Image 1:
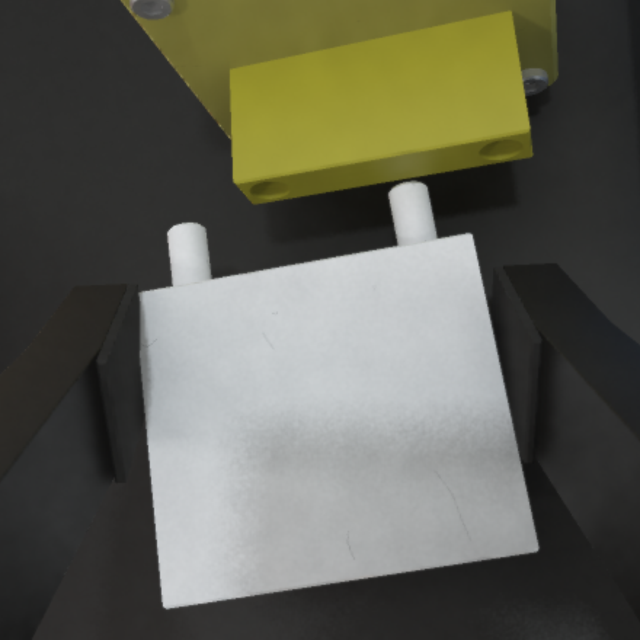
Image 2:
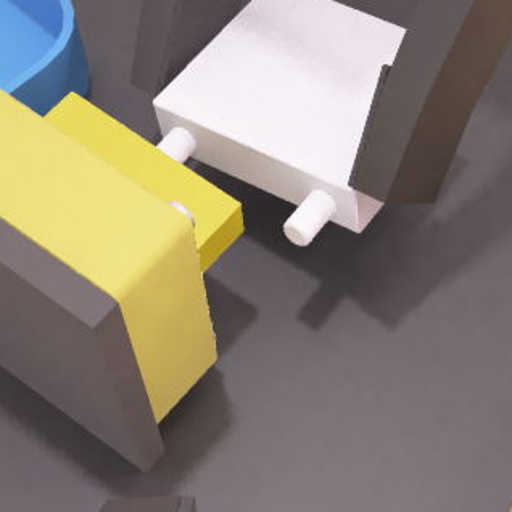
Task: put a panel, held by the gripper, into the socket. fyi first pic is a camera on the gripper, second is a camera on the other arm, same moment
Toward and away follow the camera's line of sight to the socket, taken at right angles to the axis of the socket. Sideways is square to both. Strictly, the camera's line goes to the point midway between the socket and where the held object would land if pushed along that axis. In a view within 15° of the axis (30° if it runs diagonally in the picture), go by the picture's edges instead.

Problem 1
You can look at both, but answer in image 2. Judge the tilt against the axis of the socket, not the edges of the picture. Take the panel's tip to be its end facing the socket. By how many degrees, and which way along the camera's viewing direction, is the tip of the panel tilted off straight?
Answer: 5° toward the camera
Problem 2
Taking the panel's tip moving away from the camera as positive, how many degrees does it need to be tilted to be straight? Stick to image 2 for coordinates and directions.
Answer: 5°
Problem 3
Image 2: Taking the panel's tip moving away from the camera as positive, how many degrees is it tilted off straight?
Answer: -5°
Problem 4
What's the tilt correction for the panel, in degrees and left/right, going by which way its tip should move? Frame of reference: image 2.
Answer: 2° left
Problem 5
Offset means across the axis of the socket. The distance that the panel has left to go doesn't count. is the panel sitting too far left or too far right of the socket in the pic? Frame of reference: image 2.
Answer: too far right
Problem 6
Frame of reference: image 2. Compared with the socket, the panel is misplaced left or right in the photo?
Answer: Right
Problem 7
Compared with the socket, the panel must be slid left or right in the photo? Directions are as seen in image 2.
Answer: Left
